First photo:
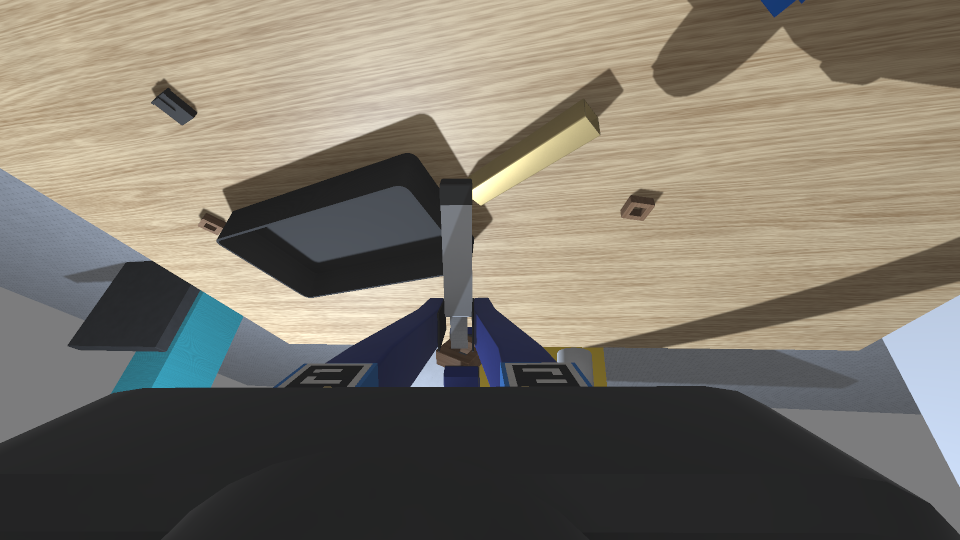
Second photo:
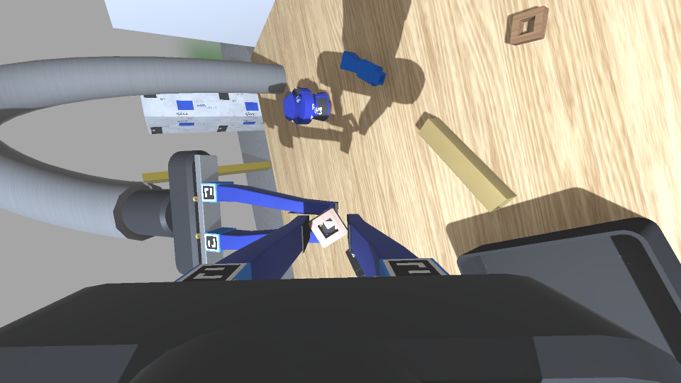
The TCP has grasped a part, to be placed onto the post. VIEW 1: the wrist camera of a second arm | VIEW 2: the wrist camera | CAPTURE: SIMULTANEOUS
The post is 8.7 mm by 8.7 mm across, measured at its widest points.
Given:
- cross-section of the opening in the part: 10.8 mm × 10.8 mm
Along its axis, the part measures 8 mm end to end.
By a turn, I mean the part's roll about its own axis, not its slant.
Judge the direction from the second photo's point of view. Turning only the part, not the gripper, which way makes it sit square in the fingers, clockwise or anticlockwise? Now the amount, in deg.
31° clockwise
